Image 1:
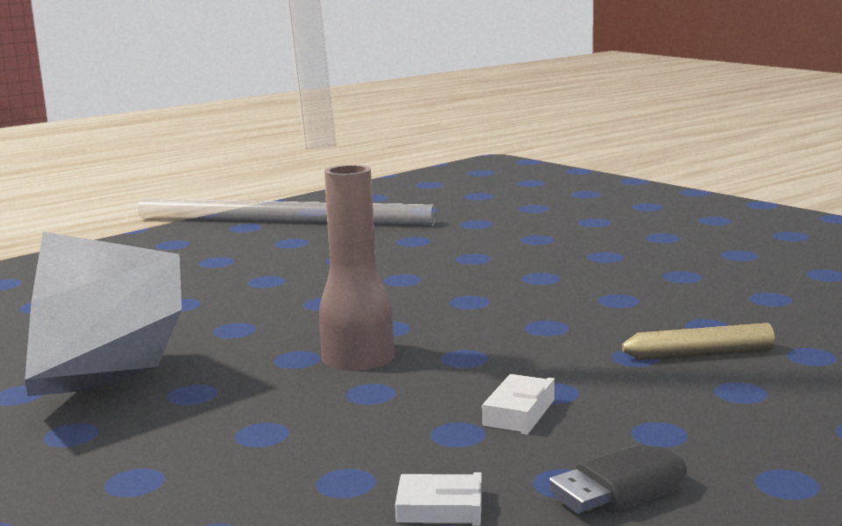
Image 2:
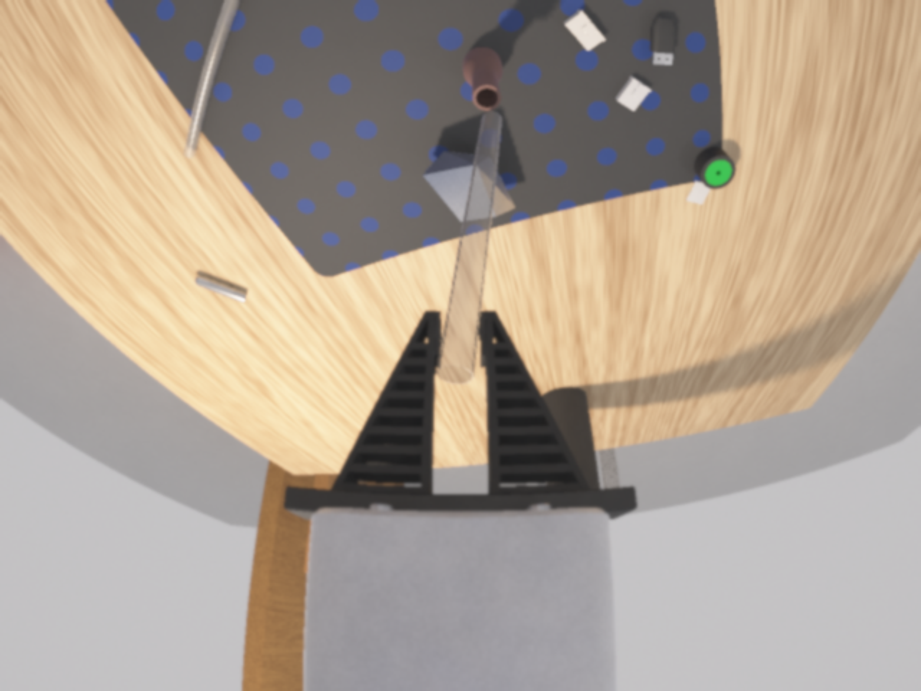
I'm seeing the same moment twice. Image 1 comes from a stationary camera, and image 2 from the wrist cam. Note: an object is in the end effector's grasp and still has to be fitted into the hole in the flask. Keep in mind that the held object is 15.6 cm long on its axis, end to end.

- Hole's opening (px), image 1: x=347, y=169
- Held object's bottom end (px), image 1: x=320, y=146
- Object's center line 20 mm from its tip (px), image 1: x=313, y=84
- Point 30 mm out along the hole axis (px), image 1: x=342, y=77
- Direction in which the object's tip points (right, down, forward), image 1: [0.10, 0.98, 0.19]
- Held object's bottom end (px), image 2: x=491, y=119
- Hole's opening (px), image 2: x=486, y=98
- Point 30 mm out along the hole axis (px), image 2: x=490, y=119
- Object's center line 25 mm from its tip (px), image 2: x=488, y=140
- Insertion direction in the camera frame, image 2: [0.00, -0.81, 0.58]
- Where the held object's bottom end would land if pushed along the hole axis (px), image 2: x=491, y=113
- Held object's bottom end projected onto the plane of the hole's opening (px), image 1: x=322, y=174
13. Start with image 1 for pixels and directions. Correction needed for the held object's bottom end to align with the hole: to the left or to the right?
Right
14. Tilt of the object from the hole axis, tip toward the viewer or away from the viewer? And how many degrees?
Toward, 6.1 deg
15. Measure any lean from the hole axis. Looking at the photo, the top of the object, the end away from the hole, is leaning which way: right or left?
left
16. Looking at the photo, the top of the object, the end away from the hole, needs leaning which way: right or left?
right
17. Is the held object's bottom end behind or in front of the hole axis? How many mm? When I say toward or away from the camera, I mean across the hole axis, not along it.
In front, 4.9 mm
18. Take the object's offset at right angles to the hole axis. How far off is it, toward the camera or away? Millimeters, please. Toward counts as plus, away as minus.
+4.9 mm
